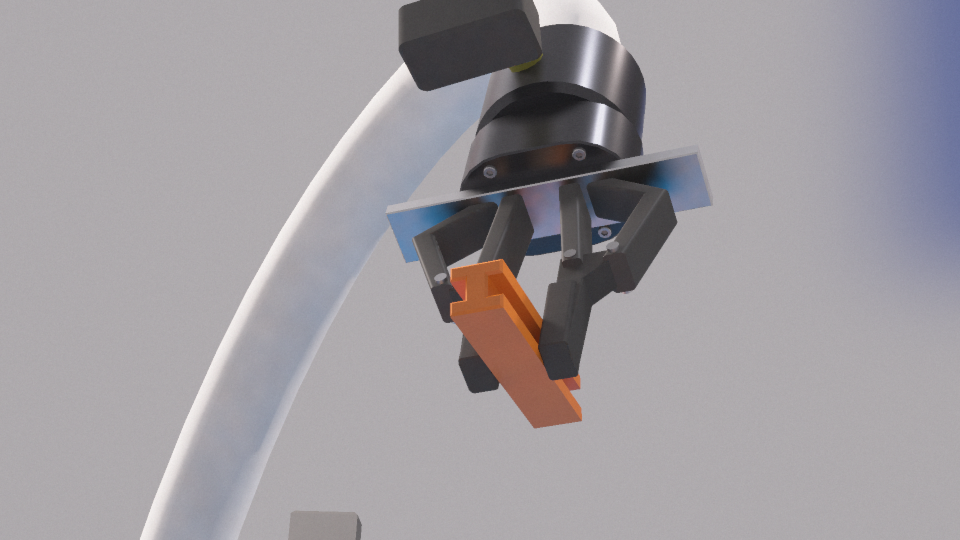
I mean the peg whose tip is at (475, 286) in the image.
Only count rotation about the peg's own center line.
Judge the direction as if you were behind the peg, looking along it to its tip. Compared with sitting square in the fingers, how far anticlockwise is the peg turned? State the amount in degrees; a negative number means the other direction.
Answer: 0
